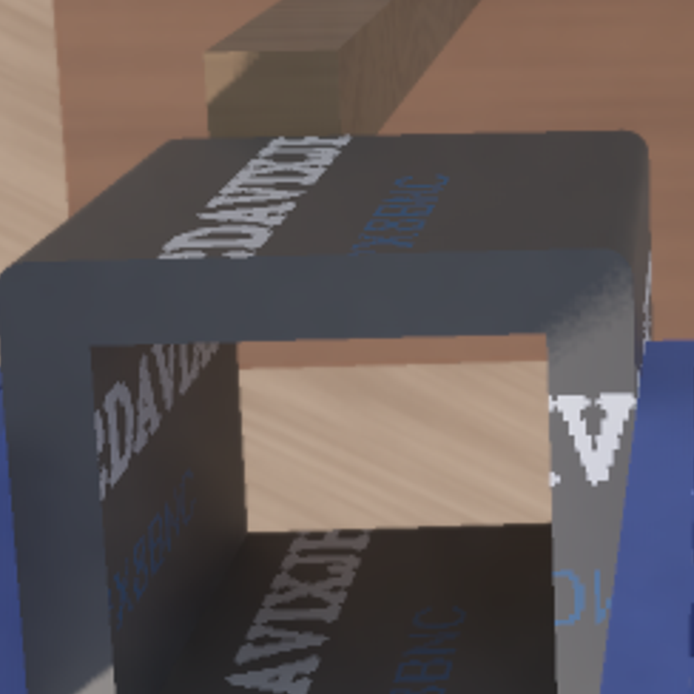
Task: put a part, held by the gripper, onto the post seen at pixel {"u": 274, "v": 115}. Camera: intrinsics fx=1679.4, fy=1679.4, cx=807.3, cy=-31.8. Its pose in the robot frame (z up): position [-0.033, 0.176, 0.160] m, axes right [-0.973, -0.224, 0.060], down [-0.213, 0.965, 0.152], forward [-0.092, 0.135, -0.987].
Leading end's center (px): [413, 365]
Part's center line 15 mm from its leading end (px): [352, 500]
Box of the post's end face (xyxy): [203, 50, 343, 180]
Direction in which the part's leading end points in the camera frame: [-0.06, -0.15, 0.99]
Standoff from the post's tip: 1 mm
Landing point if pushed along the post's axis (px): [416, 358]
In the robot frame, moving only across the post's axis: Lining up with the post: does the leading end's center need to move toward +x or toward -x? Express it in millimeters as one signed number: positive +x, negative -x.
9
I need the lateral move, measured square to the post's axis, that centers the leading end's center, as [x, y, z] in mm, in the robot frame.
[9.4, -11.2, 0.0]
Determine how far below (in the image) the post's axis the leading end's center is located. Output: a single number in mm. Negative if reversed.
13
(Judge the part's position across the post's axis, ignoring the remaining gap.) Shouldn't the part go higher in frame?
Yes
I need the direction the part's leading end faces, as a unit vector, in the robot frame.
[0.00, 0.00, -1.00]
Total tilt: 0 degrees
